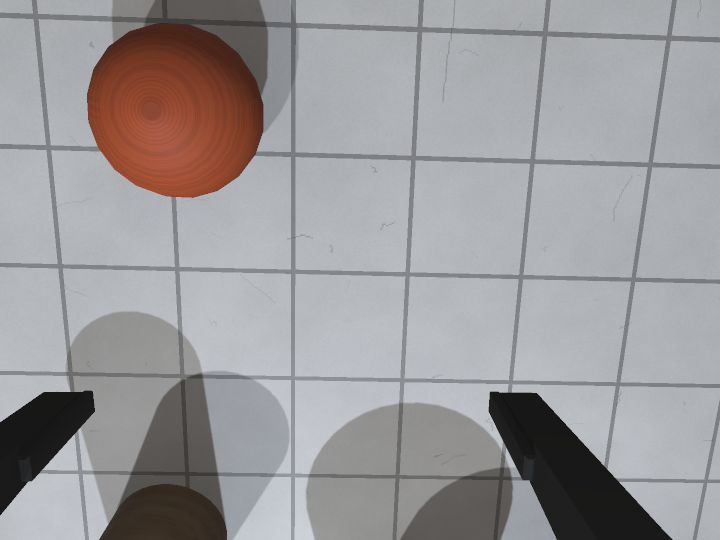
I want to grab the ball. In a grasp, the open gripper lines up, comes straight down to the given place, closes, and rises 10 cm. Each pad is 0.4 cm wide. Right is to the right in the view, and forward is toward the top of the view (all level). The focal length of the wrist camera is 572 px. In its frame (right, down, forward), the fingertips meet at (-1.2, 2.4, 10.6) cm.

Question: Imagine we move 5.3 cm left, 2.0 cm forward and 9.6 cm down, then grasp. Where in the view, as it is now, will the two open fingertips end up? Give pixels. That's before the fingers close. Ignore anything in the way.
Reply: (53, 218) and (270, 220)

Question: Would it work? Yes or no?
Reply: No
